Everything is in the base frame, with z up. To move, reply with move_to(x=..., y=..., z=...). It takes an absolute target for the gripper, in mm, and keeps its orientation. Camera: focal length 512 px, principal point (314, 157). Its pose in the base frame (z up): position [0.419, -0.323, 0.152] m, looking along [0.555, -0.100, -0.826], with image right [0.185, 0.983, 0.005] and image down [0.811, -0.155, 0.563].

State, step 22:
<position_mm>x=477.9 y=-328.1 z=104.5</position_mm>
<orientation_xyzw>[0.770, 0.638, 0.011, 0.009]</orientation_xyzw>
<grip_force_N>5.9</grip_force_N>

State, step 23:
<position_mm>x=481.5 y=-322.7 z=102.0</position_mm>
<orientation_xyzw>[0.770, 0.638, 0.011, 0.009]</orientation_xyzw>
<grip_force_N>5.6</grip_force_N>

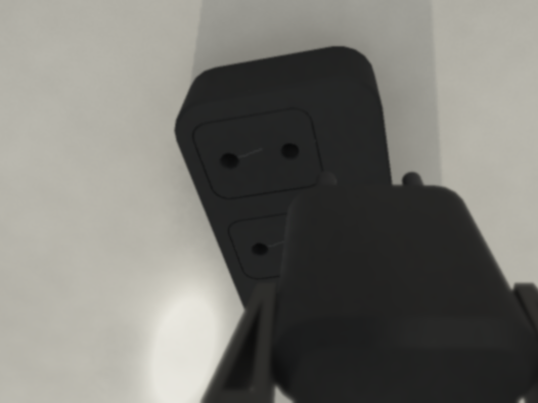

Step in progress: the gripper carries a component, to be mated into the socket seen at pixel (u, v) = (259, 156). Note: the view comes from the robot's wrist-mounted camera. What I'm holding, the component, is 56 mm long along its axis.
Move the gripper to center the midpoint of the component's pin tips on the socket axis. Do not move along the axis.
move_to(x=495.3, y=-354.4, z=102.0)

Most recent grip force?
5.6 N

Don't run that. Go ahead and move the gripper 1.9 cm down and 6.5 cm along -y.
move_to(x=481.5, y=-387.7, z=83.0)
